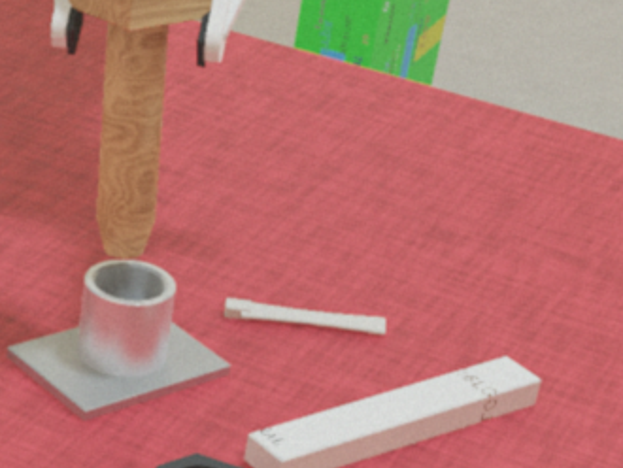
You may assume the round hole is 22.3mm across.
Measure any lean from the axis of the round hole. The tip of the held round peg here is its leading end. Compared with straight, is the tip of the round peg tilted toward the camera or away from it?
The tip is tilted 6° toward the camera.
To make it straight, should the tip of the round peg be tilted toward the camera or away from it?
The tip should be tilted 6° away from the camera.
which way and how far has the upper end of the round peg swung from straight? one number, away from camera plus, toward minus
+6°
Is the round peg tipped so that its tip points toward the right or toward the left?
Its tip points toward the right.
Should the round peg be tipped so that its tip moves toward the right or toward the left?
Its tip should move toward the left.
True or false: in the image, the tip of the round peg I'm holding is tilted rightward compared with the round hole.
True
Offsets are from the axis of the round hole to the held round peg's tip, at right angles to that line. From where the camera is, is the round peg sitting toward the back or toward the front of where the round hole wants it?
back
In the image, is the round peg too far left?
Yes
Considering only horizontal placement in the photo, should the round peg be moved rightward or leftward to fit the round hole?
It should be moved rightward.
